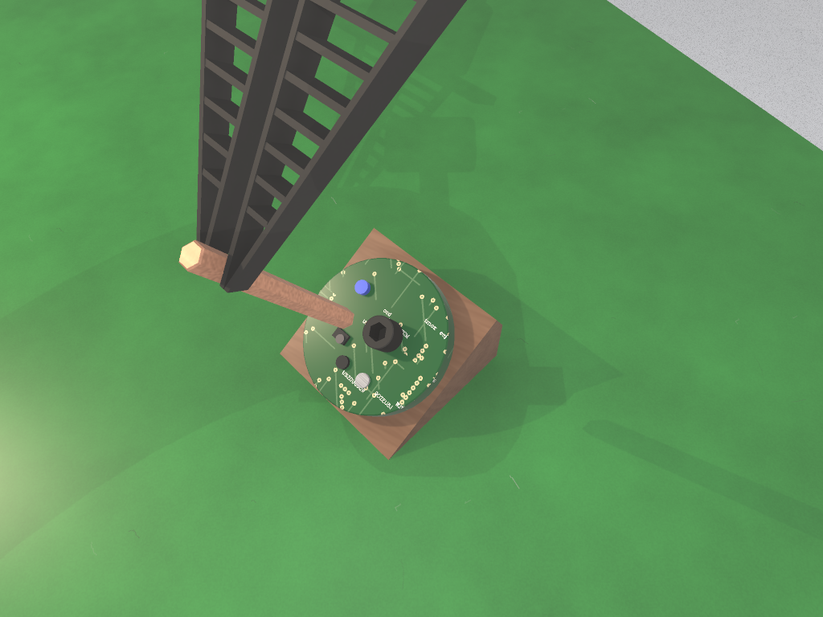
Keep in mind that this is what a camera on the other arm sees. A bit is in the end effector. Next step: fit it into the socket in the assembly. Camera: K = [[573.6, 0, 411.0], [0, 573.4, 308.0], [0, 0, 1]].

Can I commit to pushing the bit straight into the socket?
Yes. It's lined up and straight, so guide it straight in.

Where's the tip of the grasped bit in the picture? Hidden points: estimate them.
(345, 318)

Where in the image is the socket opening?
(377, 331)

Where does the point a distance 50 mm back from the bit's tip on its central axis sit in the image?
(264, 285)

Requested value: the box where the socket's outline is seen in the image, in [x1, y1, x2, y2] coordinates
[369, 322, 386, 341]

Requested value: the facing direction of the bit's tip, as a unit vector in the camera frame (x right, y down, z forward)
[0.36, 0.21, 0.91]

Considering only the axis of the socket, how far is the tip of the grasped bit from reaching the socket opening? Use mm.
29 mm

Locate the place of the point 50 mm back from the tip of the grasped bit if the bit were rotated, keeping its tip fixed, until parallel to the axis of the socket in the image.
(264, 285)

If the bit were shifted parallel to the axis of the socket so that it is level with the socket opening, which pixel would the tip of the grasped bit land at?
(378, 331)
